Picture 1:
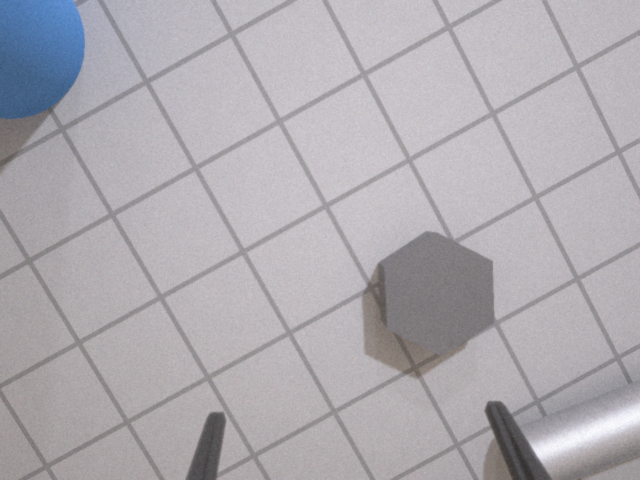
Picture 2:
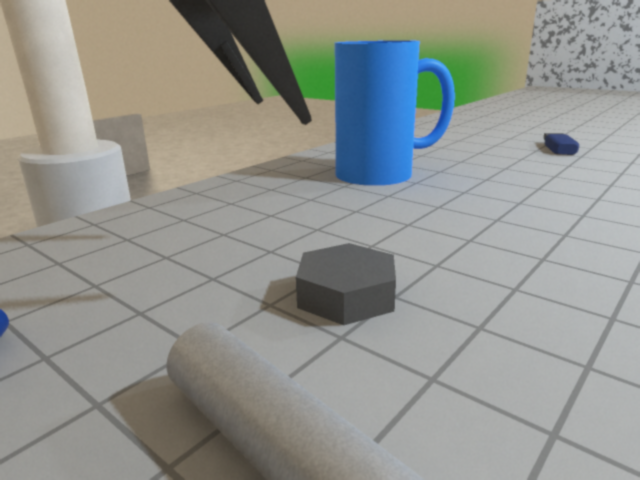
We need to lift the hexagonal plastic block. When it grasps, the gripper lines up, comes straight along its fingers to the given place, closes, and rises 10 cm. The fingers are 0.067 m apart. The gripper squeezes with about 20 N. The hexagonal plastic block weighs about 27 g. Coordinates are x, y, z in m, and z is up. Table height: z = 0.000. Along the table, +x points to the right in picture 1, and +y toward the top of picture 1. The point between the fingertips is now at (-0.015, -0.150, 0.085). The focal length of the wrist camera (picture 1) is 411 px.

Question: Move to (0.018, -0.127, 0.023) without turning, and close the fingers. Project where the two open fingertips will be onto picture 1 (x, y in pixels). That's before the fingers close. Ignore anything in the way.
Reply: (339, 284) and (504, 279)

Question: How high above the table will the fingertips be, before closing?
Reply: 0.023 m

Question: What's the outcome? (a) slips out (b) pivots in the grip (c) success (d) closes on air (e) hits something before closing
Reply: d

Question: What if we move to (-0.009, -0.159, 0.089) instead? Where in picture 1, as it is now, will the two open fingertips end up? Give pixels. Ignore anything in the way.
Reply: (245, 460) and (515, 448)

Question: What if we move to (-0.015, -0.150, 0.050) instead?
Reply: (246, 366) and (443, 359)
